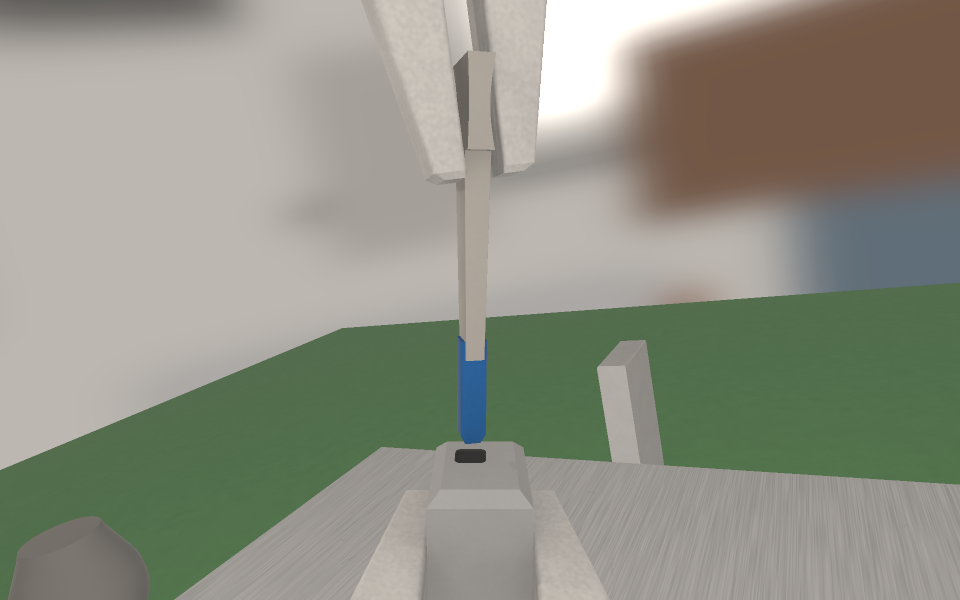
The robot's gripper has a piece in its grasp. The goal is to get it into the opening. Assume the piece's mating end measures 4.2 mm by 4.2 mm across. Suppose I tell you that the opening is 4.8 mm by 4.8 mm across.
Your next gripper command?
Roll the piece 14° clockwise, as seen from its tail end. Then guide it straight in.
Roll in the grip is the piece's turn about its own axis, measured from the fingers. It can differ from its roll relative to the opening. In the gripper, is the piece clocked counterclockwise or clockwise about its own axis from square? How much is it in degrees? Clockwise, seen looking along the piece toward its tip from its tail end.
0°
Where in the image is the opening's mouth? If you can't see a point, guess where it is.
[470, 455]
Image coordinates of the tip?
[471, 440]
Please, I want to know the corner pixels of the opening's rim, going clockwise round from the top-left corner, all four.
[456, 449], [484, 449], [484, 462], [455, 462]
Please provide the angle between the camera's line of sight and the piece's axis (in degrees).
66°
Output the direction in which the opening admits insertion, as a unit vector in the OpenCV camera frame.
[0.00, 0.98, 0.18]
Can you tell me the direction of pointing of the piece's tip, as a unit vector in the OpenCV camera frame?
[-0.01, 0.98, 0.18]
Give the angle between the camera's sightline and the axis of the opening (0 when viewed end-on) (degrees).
64°
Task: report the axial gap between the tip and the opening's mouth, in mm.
2.8 mm
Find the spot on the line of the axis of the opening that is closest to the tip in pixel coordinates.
[470, 440]
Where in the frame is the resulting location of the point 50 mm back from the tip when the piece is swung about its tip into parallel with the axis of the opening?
[470, 131]
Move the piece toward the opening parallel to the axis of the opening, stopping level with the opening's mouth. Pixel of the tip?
[471, 455]
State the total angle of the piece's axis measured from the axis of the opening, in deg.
0°
